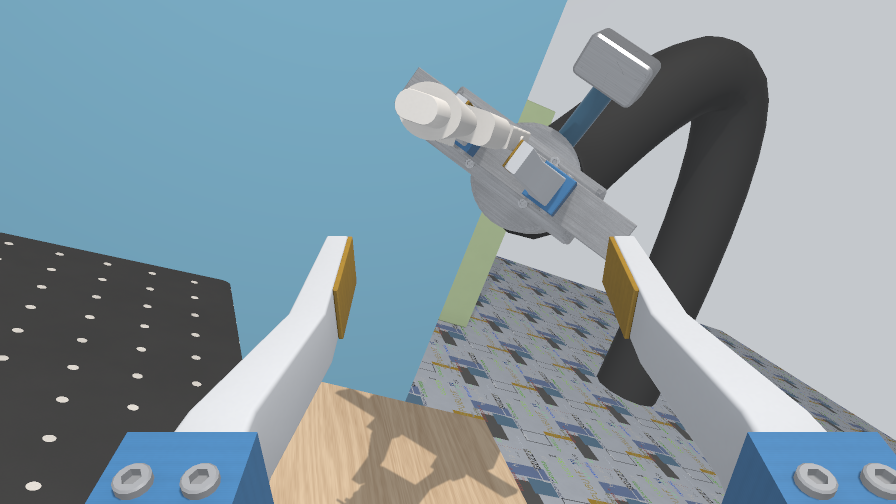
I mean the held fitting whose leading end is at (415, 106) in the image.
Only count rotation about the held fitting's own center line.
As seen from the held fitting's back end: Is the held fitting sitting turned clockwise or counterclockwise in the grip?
Clockwise

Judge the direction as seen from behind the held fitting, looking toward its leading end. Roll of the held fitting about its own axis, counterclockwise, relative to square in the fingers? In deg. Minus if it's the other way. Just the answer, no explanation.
-16.6
